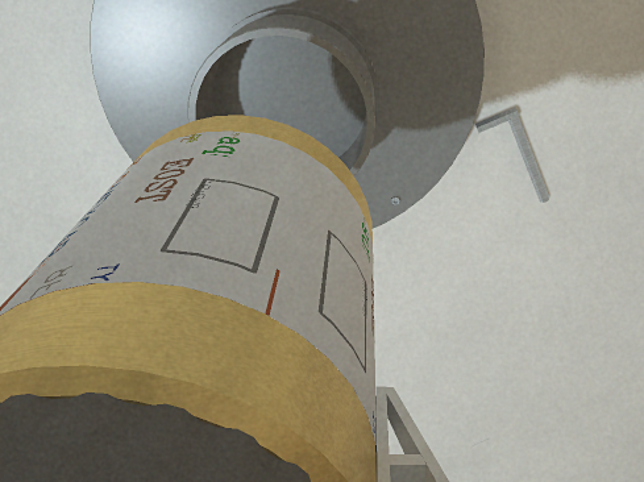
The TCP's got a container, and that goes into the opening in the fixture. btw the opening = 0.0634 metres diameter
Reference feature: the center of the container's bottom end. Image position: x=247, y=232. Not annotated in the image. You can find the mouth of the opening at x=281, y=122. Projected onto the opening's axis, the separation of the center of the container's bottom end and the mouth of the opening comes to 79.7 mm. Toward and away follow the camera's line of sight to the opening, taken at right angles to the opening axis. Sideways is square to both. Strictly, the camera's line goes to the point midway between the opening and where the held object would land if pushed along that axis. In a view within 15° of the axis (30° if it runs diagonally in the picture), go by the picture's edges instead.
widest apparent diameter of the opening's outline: 173 px
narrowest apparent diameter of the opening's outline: 160 px
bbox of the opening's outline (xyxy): [196, 35, 367, 198]
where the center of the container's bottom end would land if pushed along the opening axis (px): x=287, y=126
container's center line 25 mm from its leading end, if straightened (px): x=225, y=290
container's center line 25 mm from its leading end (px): x=225, y=291
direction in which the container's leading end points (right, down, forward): [0.00, -0.41, 0.91]
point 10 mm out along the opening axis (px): x=277, y=131
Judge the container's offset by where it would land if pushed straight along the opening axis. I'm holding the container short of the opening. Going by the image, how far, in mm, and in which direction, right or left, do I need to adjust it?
2.6 mm, left
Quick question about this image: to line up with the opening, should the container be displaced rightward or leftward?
It should be displaced leftward.
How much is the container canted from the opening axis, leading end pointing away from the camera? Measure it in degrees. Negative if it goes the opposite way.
0
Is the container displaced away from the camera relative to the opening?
Yes
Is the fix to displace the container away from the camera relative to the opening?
No
